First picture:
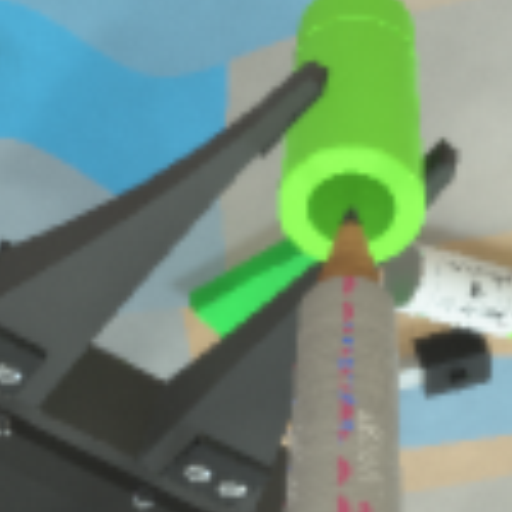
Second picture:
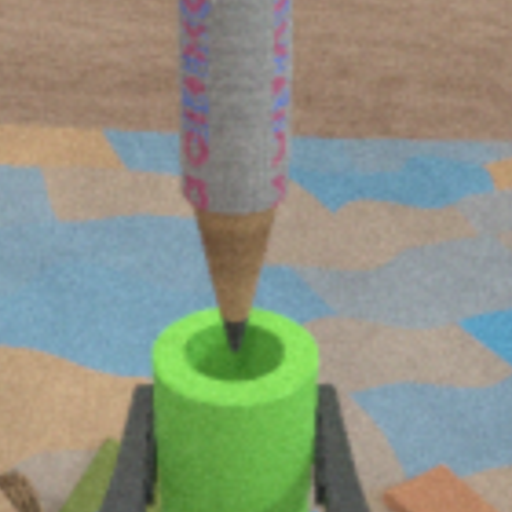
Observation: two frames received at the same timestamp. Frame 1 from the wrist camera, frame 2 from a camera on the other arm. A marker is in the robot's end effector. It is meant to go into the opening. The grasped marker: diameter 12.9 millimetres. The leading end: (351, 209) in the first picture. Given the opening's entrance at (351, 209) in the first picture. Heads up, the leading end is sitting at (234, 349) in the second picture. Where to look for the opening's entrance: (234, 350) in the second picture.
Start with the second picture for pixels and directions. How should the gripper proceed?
It's lined up and straight, so slide it straight in.
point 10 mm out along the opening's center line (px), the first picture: (350, 249)
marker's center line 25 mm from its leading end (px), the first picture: (348, 318)
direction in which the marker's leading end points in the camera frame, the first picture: [0.00, -0.43, 0.90]
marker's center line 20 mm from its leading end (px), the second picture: (234, 217)
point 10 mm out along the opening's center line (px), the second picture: (234, 287)
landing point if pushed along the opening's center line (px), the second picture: (234, 350)
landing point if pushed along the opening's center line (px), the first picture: (351, 209)
